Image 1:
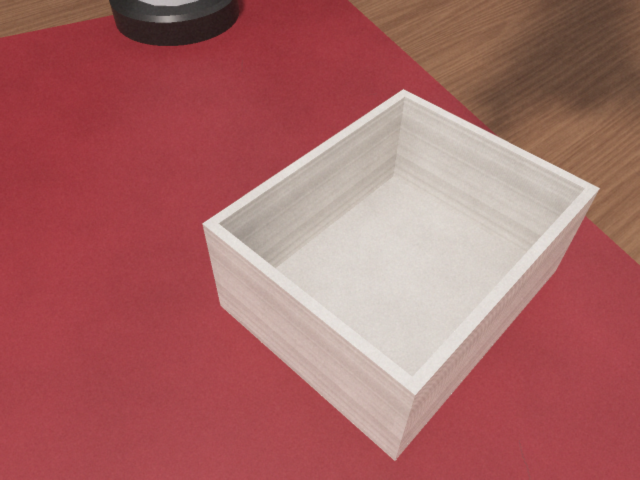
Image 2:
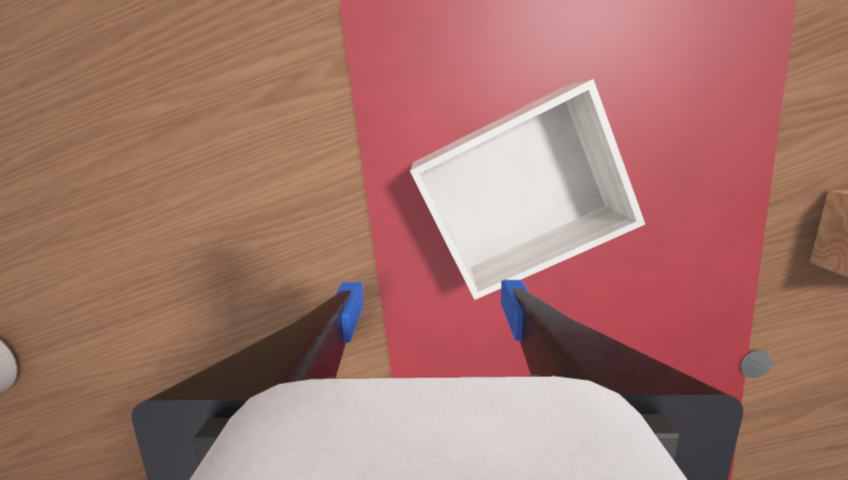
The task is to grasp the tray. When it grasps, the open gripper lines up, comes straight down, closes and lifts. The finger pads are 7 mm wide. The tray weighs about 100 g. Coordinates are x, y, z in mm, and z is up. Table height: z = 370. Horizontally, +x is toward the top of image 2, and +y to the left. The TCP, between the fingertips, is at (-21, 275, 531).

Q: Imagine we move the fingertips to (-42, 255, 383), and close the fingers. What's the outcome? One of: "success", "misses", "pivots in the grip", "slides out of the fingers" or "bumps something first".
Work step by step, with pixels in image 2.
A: Open fingertips: (423, 238) and (493, 237)
Their height above the table: 13 mm
Way in: clear.
The fingers overlap it by 39 mm from their tips.
Width at the pads: 8 mm
Once gripped, the pads press on it head-on.
Weight: about 100 g
Center of mass: (518, 189), 58 mm horizontally from the middle of where it's gripped
The pads can hold that.
Answer: success

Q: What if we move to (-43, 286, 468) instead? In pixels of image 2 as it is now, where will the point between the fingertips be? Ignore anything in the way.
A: (411, 284)
